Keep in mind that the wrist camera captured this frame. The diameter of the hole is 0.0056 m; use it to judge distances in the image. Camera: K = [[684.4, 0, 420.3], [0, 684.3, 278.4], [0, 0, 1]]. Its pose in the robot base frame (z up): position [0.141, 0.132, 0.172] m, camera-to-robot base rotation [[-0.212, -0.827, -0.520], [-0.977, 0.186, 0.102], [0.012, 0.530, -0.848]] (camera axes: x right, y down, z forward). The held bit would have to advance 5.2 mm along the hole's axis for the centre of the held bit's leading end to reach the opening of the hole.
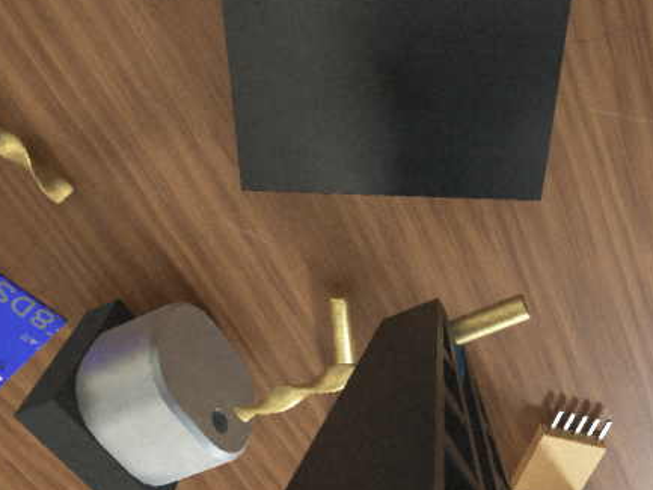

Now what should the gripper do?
It's lined up and straight, so slide it straight in.
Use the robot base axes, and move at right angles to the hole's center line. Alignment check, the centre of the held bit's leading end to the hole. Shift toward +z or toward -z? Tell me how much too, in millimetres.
0.0 mm
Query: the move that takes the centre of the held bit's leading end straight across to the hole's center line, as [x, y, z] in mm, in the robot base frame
[0.1, 0.0, 0.0]
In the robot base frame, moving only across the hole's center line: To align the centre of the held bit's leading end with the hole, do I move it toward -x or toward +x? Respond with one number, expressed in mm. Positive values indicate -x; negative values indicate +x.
-0.1
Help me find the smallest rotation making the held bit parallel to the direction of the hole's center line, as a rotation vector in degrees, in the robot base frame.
[0, 0, 0]
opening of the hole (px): (219, 421)
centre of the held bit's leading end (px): (240, 413)
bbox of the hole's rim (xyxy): [211, 408, 227, 433]
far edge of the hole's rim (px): (226, 418)
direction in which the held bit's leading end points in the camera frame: [-0.91, 0.36, 0.21]
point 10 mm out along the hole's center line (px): (259, 406)
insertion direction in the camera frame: [-0.91, 0.36, 0.21]
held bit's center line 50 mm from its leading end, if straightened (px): (453, 333)
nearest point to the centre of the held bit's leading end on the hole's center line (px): (240, 413)
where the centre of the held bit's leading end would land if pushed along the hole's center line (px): (220, 421)
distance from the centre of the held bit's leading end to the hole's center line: 0.1 mm
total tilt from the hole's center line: 0°
